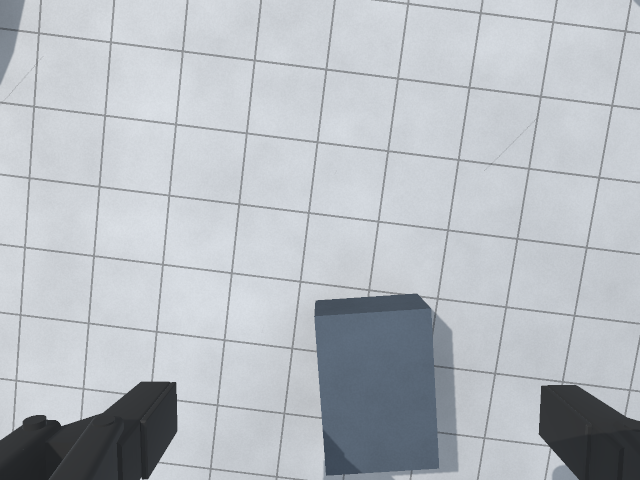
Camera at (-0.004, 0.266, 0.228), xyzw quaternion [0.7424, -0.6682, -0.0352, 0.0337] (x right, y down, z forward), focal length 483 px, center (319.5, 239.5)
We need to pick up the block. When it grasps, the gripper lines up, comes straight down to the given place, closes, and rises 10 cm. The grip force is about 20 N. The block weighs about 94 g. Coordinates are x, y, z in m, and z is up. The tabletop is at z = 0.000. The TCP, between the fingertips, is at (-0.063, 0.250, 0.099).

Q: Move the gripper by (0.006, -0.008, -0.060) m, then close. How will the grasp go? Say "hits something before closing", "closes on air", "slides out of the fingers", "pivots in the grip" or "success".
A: closes on air

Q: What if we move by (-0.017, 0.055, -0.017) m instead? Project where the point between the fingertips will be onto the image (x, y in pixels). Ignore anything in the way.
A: (174, 416)
